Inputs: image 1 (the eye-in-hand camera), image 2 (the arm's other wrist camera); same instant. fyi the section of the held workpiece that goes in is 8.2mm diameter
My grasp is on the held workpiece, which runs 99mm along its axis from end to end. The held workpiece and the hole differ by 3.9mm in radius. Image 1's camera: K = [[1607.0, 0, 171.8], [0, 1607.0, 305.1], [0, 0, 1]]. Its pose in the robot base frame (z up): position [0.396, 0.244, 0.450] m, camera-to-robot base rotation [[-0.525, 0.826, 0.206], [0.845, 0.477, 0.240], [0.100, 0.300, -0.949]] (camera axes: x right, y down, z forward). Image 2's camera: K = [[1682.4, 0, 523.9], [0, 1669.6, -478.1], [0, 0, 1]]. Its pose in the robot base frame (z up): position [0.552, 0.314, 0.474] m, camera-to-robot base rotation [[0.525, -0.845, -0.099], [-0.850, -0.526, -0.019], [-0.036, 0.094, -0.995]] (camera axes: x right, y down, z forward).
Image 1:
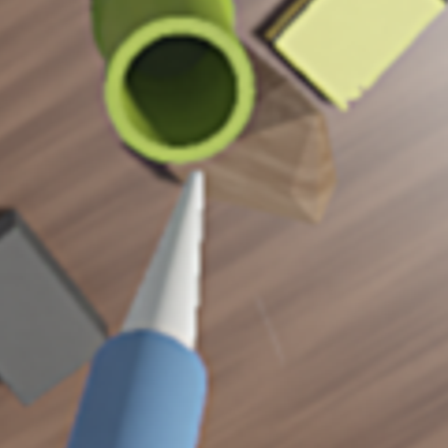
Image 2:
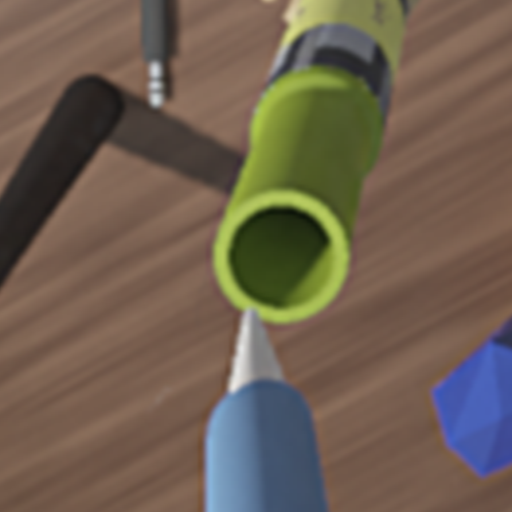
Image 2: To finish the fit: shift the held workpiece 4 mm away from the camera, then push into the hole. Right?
Not yet. Swing the held workpiece's rear end 7° left and 13° away from the camera, pivoting on its tip. Then make that move, and slide it straight in.
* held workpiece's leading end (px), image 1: (195, 177)
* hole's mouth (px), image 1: (179, 91)
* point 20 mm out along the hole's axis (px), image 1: (189, 131)
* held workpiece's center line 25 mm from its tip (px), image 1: (169, 285)
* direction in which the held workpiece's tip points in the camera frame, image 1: [0.12, -0.52, 0.84]
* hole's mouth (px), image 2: (281, 256)
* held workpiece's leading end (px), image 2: (251, 314)
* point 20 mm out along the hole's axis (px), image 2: (260, 324)
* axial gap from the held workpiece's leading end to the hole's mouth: 26 mm
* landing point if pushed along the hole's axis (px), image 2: (278, 229)
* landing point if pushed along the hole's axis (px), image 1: (182, 121)
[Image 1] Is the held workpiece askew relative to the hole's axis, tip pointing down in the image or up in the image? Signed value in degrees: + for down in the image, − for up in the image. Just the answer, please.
-10
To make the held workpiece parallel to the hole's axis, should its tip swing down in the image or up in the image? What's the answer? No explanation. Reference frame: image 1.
down
